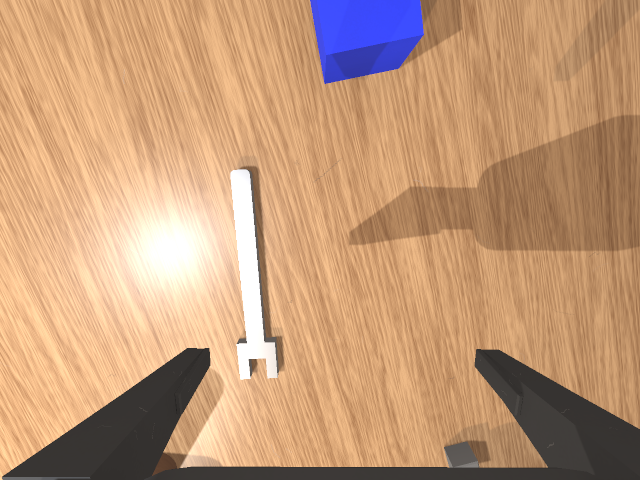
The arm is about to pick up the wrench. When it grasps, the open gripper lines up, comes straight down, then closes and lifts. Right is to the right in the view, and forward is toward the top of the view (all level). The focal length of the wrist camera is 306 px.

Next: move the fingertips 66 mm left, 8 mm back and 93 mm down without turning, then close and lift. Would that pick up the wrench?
No.

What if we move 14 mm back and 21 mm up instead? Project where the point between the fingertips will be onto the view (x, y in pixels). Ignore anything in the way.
[346, 425]

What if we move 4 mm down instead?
[342, 350]

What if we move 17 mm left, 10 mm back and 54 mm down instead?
[306, 317]

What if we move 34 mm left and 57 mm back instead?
[263, 471]

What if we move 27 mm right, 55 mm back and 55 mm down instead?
[378, 384]

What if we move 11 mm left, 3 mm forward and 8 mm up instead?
[314, 363]

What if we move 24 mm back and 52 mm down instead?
[335, 342]

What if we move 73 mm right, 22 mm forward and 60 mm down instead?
[460, 262]
